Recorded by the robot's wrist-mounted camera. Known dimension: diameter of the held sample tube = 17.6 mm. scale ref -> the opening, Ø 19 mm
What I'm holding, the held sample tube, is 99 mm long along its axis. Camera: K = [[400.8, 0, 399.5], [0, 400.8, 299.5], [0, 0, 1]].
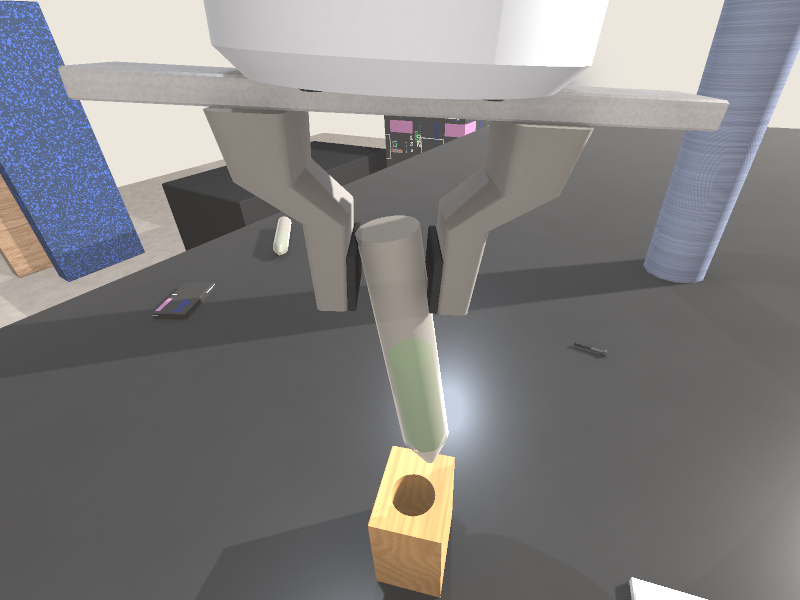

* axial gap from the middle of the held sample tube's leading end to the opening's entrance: 22.4 mm
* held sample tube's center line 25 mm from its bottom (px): (422, 416)
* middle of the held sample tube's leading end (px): (430, 458)
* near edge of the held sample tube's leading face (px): (430, 463)
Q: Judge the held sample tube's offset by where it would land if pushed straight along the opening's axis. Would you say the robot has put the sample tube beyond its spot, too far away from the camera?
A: Yes
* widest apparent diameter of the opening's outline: 44 px
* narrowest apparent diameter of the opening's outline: 42 px
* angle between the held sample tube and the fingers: 12°
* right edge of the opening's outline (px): (435, 494)
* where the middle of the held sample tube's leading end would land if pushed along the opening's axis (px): (430, 490)
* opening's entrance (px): (413, 494)
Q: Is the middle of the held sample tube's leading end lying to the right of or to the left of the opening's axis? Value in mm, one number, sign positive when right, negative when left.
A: +7.4
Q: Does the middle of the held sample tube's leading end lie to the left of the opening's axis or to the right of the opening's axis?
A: right
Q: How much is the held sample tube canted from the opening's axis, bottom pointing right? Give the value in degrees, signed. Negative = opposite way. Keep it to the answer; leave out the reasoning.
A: +6
